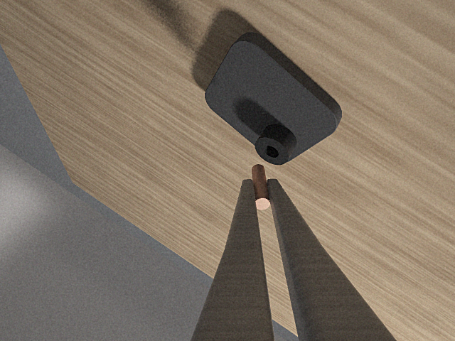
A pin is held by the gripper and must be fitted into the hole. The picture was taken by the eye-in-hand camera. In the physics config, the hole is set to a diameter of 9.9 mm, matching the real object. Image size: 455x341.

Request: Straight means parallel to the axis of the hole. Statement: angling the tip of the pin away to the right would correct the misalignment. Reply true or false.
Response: true
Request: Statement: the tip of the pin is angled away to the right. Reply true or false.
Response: false
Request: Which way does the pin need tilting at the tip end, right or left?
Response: Right
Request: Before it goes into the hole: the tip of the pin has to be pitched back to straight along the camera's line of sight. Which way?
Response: Toward the lens
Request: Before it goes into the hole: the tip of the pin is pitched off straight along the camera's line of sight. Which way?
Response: Away from the lens
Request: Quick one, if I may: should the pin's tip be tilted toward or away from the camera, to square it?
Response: Toward
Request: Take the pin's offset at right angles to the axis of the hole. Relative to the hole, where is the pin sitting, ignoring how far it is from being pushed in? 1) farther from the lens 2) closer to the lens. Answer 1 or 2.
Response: 2
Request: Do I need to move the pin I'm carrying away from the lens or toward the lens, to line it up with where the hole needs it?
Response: I need to move it away from the lens.
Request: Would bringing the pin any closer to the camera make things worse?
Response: Yes
